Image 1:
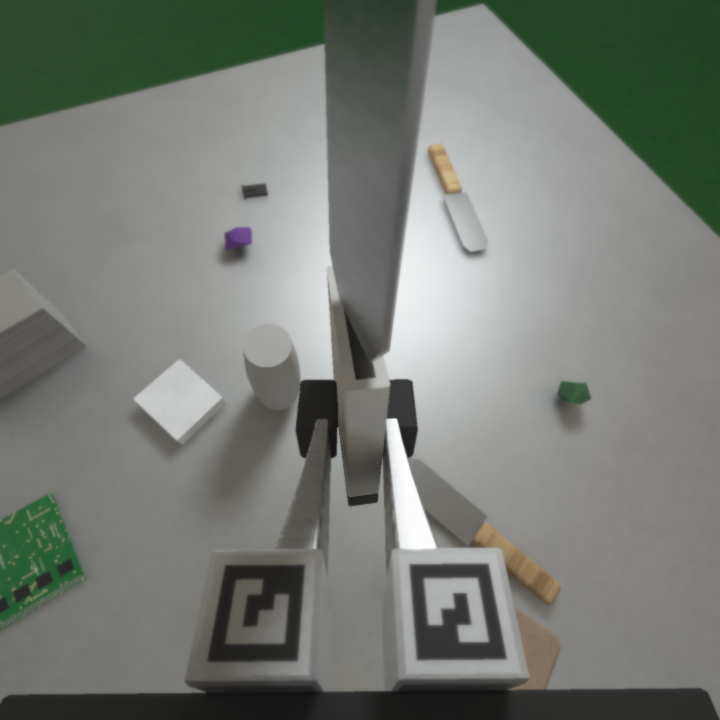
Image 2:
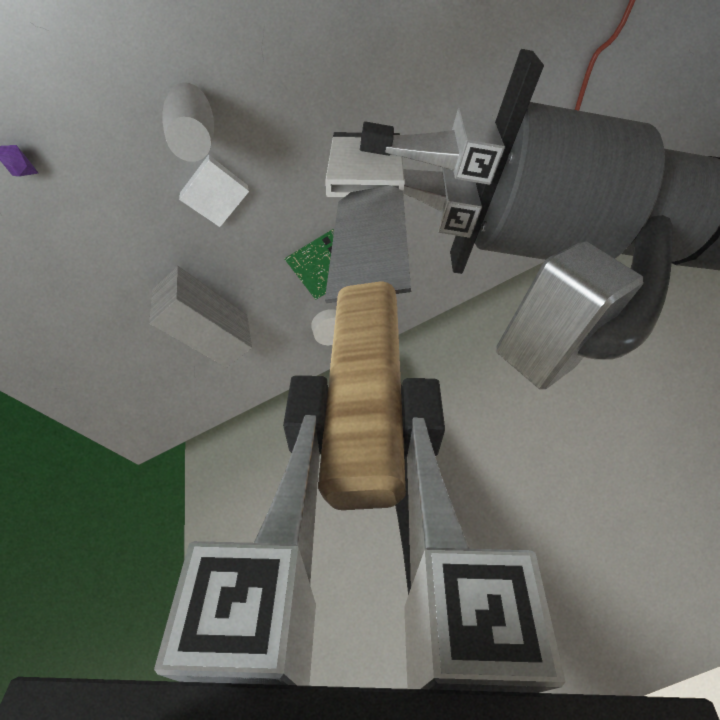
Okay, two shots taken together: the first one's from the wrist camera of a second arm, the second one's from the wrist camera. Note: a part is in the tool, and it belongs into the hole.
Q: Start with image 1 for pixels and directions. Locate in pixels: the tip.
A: (355, 327)
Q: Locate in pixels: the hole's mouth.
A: (354, 318)
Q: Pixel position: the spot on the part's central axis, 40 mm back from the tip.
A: (363, 95)
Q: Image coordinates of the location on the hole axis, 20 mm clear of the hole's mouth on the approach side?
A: (354, 229)
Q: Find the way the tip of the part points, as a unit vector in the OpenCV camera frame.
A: [-0.03, 0.64, 0.76]
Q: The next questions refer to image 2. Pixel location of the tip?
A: (370, 189)
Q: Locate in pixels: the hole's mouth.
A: (364, 188)
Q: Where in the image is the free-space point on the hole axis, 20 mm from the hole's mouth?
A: (363, 212)
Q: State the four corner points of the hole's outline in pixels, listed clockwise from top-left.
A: (330, 184), (399, 185), (398, 193), (331, 192)
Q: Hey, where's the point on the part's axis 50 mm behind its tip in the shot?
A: (368, 253)
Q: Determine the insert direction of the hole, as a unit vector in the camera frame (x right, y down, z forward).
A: [0.03, -0.74, 0.67]
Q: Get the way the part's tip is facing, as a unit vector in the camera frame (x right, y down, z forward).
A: [0.03, -0.73, 0.69]
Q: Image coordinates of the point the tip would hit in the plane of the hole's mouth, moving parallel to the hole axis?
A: (370, 189)
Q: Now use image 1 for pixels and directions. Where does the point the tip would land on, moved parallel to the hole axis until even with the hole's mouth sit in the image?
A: (355, 328)
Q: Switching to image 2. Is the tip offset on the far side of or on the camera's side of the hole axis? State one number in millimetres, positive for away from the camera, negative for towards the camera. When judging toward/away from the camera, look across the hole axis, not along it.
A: +0.2
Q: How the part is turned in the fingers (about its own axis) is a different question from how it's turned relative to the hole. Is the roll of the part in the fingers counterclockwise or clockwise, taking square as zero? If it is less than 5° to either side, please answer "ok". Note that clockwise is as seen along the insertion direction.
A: counterclockwise
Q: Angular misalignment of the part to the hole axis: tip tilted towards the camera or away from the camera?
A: away
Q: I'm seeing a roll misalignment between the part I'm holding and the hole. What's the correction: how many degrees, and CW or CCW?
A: 11° CW
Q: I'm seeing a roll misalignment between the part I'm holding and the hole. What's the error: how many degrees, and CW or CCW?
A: 11° CCW
